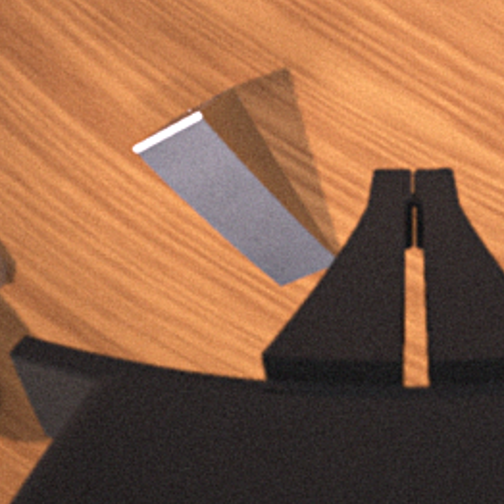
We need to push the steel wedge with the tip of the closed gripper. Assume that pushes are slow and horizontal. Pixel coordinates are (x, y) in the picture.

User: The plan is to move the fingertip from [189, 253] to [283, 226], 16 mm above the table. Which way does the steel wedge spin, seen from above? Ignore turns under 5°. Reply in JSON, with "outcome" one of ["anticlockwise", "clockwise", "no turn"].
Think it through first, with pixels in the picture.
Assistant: In the picture, it goes mostly right.
The center of mass is at [231, 178].
The push's line passes below the center of mass.
Pushing right, below the center of mass, turns it counterclockwise.
Answer: {"outcome": "anticlockwise"}
